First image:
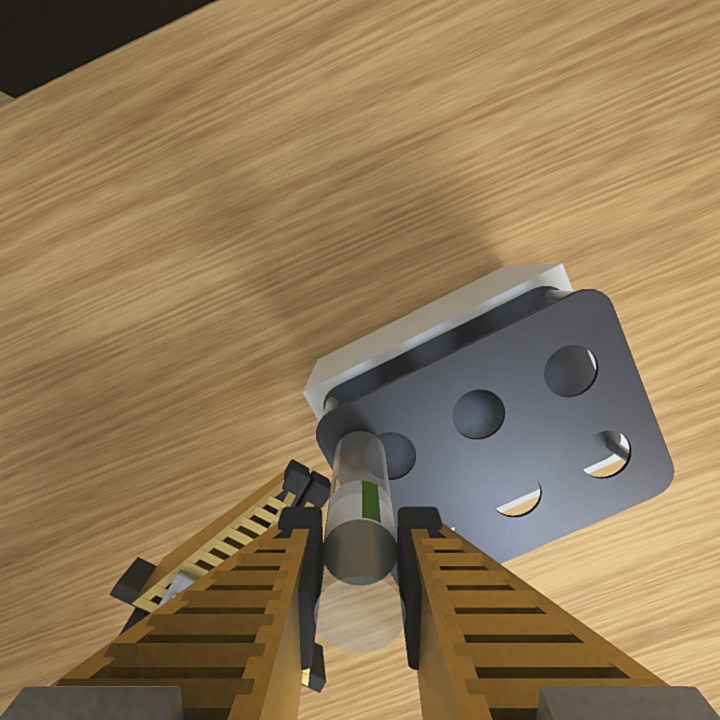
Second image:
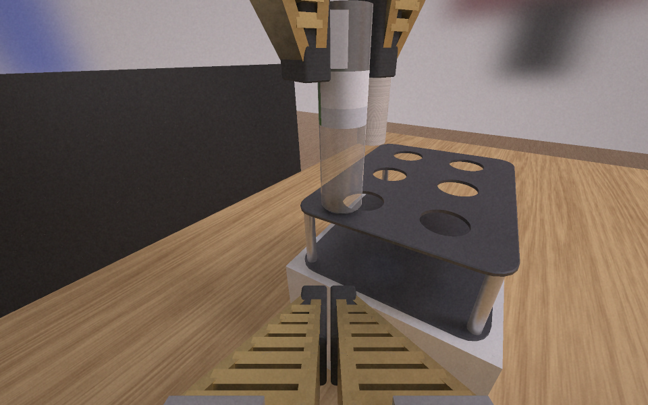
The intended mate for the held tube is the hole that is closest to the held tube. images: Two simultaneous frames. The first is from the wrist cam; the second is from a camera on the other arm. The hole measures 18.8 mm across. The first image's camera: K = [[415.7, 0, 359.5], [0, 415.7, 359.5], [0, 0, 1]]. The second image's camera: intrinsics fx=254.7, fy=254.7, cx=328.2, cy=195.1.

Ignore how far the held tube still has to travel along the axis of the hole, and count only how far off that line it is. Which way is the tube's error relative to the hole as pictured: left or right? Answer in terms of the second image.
Left
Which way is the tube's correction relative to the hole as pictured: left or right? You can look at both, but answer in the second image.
Right
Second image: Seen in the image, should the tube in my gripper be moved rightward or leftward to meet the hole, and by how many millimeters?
Rightward, 10 mm
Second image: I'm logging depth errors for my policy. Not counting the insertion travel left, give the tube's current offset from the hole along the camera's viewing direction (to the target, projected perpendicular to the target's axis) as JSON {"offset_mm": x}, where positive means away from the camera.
{"offset_mm": -5}
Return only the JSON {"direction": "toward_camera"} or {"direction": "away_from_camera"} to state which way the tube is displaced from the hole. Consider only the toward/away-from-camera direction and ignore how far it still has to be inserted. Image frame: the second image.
{"direction": "toward_camera"}
